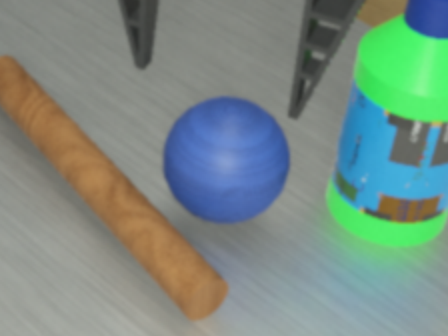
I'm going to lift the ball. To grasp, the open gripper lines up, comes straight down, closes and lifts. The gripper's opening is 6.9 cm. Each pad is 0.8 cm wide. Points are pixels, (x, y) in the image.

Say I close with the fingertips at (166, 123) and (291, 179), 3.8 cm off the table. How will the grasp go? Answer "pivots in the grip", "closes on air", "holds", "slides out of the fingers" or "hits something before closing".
holds
